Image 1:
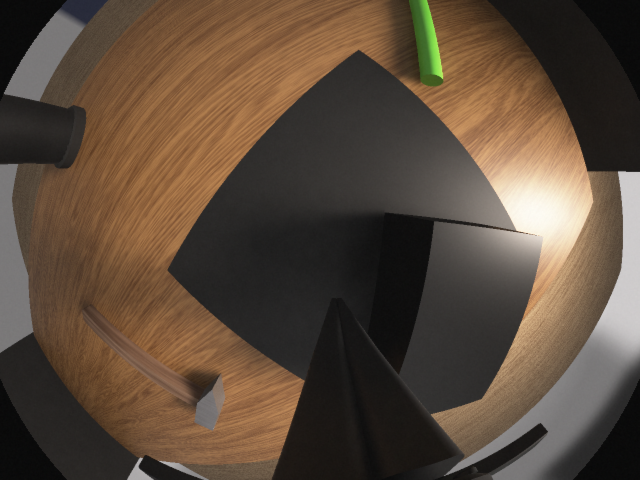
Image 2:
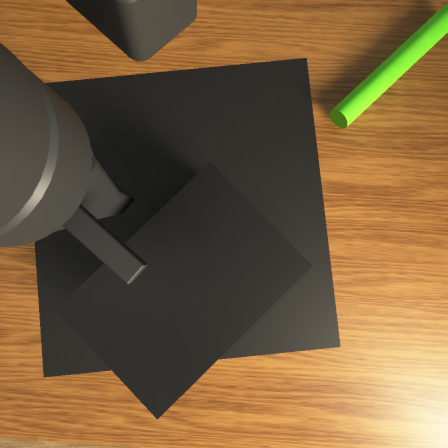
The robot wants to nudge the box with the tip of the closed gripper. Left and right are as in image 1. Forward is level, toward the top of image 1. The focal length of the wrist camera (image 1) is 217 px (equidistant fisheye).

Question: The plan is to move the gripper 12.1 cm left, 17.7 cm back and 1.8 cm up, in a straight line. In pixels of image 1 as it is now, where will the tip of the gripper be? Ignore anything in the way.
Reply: [221, 438]

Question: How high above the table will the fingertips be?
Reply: 4.3 cm

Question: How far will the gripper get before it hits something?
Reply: All the way

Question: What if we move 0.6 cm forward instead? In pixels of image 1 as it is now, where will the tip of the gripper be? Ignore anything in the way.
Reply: [336, 298]

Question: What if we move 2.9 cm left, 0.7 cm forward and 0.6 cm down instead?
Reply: [293, 294]

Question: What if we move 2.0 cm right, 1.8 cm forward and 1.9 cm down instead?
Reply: [362, 271]

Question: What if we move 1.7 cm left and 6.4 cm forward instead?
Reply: [309, 208]

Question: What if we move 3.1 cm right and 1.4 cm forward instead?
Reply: [383, 286]

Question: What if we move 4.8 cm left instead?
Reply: [265, 305]
